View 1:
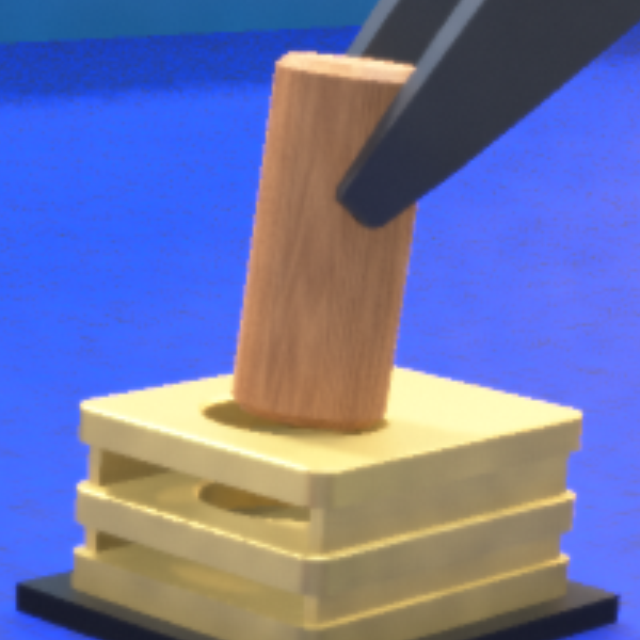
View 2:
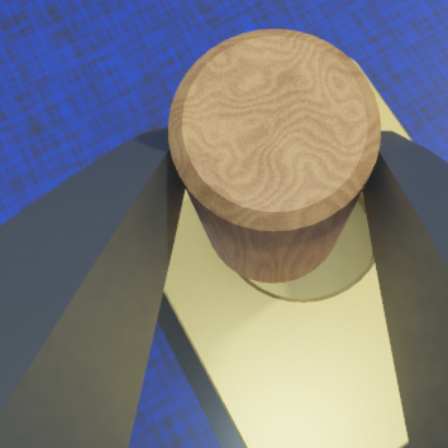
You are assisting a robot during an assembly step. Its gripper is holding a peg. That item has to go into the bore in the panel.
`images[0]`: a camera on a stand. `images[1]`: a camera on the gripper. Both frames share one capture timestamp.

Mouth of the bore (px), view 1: [295, 413]
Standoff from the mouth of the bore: 1.2 mm
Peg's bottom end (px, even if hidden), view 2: [273, 215]

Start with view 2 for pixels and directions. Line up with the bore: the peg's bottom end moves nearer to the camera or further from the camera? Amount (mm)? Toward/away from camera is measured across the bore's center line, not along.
0.2 mm further
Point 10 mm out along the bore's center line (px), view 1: [299, 358]

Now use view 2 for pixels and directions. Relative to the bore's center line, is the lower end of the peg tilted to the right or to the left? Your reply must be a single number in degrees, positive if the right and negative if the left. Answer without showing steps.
-1

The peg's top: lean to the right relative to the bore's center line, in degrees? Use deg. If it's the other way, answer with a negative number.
1
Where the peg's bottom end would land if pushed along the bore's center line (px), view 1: [306, 421]
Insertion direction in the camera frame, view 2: [-0.03, 0.42, 0.91]
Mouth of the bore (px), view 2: [302, 215]
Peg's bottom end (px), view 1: [306, 414]
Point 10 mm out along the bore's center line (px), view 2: [303, 201]
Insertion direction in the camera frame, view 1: [-0.04, 0.96, 0.29]
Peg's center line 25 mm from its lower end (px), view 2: [274, 187]

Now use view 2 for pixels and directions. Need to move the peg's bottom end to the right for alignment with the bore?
Yes

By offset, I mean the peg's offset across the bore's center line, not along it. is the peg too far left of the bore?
yes
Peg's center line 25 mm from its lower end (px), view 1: [326, 275]
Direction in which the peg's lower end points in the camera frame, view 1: [-0.12, 0.96, 0.25]

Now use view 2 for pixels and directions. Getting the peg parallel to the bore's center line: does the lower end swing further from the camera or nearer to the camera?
Nearer

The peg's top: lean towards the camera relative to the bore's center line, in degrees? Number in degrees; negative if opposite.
5
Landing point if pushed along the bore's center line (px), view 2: [274, 216]
